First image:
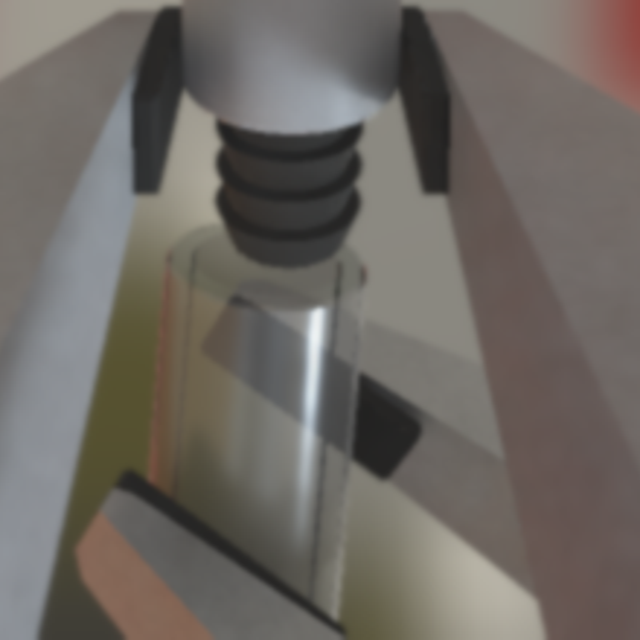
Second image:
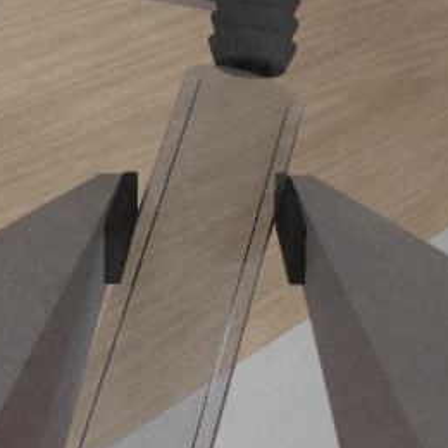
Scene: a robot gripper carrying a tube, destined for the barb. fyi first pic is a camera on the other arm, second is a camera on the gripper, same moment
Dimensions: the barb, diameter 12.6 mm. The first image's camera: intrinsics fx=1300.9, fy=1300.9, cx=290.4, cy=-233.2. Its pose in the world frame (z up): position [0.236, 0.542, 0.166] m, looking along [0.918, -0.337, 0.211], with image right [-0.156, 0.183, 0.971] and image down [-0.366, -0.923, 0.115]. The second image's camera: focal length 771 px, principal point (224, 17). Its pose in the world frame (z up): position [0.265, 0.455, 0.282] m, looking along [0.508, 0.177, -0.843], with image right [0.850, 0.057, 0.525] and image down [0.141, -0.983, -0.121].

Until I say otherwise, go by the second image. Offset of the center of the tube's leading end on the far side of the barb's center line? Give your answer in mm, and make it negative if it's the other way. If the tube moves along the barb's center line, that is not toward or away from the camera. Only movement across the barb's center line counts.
+1.7

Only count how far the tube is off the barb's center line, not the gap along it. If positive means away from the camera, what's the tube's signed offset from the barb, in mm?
+1.7 mm

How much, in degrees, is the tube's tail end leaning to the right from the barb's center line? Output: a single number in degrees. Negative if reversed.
-11.0

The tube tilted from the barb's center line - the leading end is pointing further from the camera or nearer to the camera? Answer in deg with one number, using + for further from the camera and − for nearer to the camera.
+0.5
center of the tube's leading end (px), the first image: (267, 260)
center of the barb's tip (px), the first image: (287, 234)
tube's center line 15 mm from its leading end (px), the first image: (253, 428)
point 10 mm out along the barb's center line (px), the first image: (285, 335)
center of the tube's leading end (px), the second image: (244, 89)
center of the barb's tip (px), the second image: (250, 67)
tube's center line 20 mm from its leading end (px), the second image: (201, 232)
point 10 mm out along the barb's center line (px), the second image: (243, 139)
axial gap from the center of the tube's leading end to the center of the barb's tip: 2.7 mm
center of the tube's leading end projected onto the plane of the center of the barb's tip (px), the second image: (246, 71)
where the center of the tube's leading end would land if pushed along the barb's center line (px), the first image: (267, 232)

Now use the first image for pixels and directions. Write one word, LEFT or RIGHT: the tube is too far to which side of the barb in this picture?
LEFT

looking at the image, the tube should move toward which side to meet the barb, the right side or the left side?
the right side
